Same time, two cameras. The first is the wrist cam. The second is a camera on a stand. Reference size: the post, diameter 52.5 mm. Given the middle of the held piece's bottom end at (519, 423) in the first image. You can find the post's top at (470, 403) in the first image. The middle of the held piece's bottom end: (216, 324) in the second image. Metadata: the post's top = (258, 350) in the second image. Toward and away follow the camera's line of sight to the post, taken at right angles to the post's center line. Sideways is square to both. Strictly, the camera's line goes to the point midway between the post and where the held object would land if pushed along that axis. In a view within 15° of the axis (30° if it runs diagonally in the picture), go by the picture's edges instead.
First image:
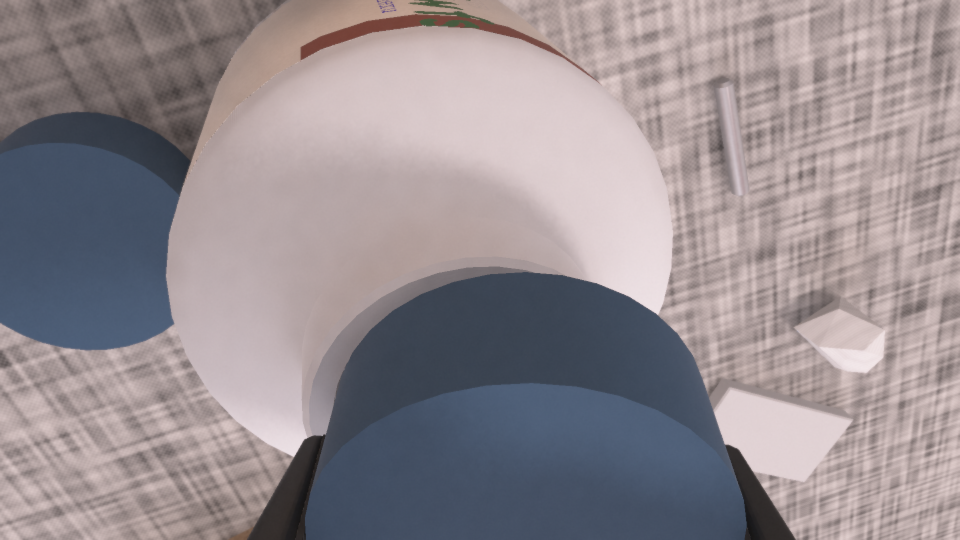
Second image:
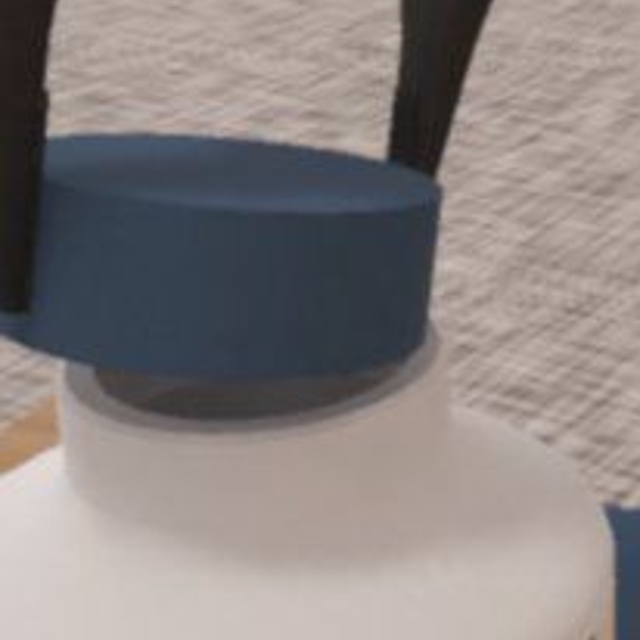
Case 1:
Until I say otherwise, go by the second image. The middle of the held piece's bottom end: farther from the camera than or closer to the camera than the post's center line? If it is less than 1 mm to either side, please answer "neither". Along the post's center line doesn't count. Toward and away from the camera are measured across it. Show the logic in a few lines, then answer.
The second image: leading end at (216, 324), post at (258, 350)
The first image: leading end at (519, 423), post at (470, 403)
Let g be the gap along the axis, d the offset away from the second image's camera, and s the offset to the right in the second image
s ≈ -5.2 mm
In the second image it looks 4.2 mm out along the axis: 0.9 g + 0.43 d = 4.2
In the first image it looks 6.5 mm across the axis (right is positive): -0.72 d - 0.69 s = 6.5
Solving: g = 6.6 mm, d = -4.0 mm
So: closer

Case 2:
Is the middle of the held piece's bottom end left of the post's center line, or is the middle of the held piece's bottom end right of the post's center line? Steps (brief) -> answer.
Leading end at (216, 324), post at (258, 350)
Gap along the axis ≈ 6.5 mm
Pushed straight on, it lands at (219, 366)
Its miss has a component of 39.9 px left
Scale that way ≈ 7.61 px/mm
Offset = 39.9 / 7.61 = 5.2 mm
So: left

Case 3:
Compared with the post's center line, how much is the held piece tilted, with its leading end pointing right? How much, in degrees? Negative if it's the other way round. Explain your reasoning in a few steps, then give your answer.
Leading end at (216, 324)
20 mm back along its center line: (231, 184)
If it were straight, that would be at (207, 190)
The difference has a component of 24.3 px right
At about 7.91 px/mm, that's 24.3 / 7.91 = 3.1 mm
Its rear end leans asin(3.1 / 20) = 9° that way, so its leading end points left
So: -9

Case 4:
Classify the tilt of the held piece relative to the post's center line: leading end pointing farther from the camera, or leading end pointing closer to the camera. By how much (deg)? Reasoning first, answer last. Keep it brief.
If it were straight, the held piece would be seen about 66° from end-on
It's seen about 75° from end-on
Its rear end leans 75 - 66 = 9° farther from the camera, so its leading end points closer to the camera
So: closer, 9 degrees
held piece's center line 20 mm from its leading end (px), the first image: (523, 533)
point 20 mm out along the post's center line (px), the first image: (497, 497)
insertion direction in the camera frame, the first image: [-0.21, -0.49, 0.85]
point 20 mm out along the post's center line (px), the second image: (250, 221)
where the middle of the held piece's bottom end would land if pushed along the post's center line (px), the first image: (509, 396)

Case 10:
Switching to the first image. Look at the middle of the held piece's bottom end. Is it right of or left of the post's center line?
right

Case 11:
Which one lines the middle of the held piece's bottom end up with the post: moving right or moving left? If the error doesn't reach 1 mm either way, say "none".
left
